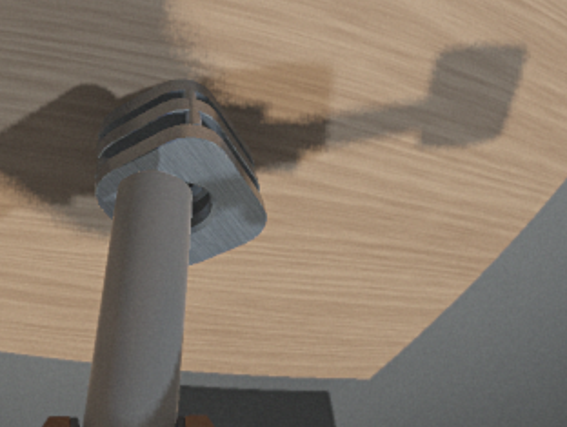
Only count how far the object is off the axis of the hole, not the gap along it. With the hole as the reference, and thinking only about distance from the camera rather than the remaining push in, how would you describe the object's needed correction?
Further from the camera

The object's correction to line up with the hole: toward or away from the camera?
Away

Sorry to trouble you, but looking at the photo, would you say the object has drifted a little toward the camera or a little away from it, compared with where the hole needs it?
toward

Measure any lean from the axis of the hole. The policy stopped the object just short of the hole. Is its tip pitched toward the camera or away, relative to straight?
Its tip is pitched toward the camera.

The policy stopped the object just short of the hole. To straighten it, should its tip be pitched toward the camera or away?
Its tip should be pitched away from the camera.

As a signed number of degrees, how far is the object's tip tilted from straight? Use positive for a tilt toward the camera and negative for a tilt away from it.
+9°

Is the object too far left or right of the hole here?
left

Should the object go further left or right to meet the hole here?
right

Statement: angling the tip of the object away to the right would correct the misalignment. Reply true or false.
false

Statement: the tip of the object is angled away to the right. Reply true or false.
true

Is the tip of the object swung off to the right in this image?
Yes.
